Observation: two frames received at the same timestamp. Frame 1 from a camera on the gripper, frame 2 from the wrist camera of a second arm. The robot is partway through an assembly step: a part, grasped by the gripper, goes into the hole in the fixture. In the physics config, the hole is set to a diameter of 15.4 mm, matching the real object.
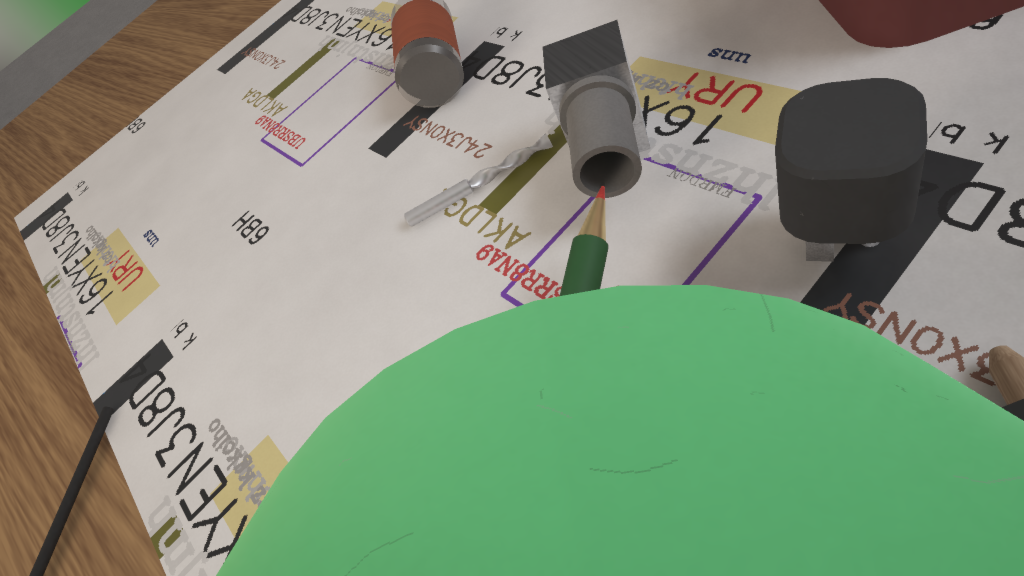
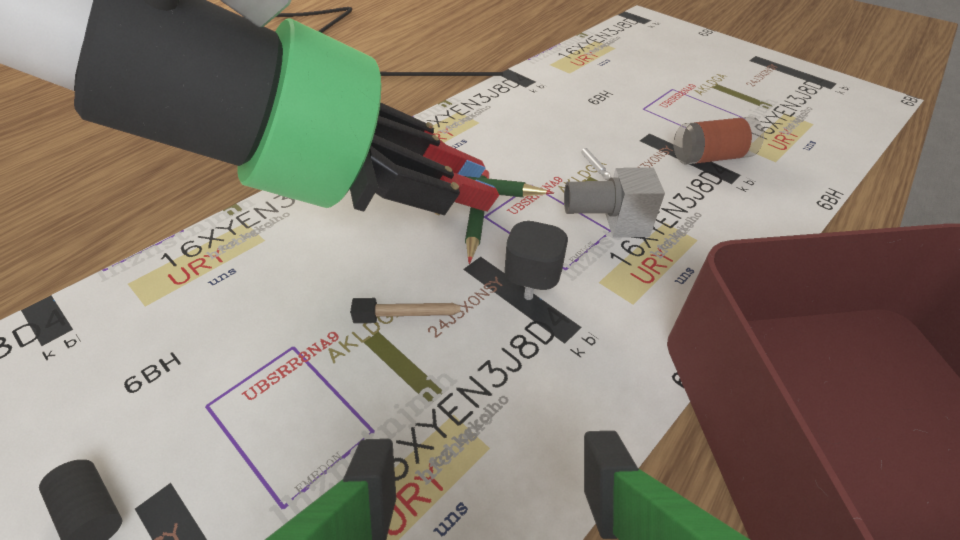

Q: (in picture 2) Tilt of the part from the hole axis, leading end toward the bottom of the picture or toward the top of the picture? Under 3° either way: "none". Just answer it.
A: down
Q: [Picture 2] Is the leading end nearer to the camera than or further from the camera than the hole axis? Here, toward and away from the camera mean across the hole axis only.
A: nearer
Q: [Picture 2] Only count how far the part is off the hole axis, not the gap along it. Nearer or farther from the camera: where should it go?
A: farther
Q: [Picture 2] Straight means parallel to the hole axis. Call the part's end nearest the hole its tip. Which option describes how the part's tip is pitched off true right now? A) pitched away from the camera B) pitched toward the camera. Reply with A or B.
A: B
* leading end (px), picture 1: (603, 186)
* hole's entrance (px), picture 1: (607, 172)
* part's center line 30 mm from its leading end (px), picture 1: (581, 283)
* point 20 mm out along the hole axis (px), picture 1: (615, 224)
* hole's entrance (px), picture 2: (566, 197)
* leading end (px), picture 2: (554, 192)
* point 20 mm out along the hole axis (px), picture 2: (534, 198)
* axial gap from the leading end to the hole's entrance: 8.0 mm
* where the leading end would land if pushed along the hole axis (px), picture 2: (567, 192)
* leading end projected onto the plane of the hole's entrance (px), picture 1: (600, 167)
